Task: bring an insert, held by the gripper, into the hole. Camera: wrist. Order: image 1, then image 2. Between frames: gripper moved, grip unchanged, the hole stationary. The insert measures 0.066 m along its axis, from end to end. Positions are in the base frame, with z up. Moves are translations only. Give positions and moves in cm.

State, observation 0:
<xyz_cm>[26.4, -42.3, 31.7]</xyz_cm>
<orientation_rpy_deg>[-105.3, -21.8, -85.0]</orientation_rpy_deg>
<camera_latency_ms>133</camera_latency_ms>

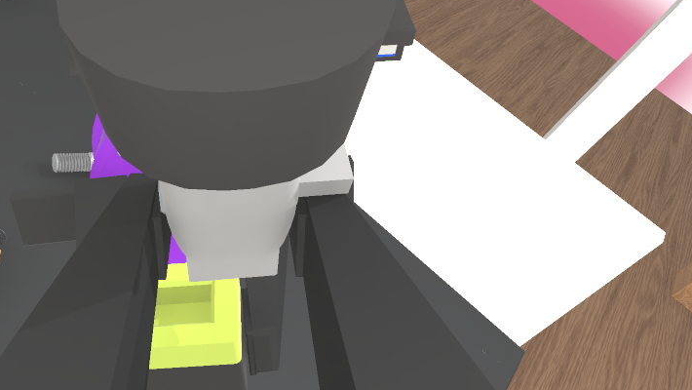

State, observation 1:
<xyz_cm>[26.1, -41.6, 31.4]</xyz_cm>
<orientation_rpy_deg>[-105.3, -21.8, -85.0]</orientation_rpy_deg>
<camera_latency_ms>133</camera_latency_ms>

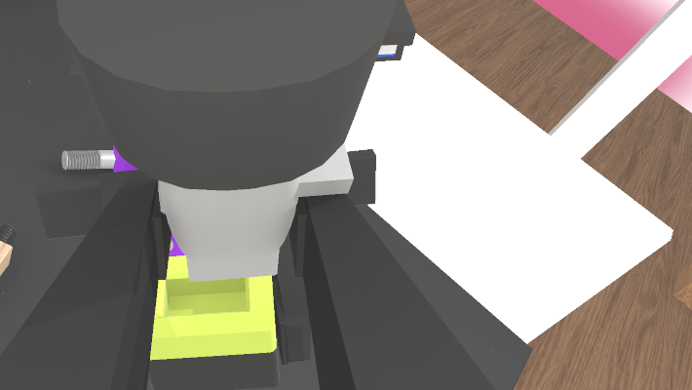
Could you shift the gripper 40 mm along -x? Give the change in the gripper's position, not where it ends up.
[-4.0, 0.0, 0.0]
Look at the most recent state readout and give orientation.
[-105.3, -21.8, -85.0]
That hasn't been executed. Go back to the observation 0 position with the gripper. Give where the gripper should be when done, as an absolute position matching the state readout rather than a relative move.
[26.4, -42.3, 31.7]
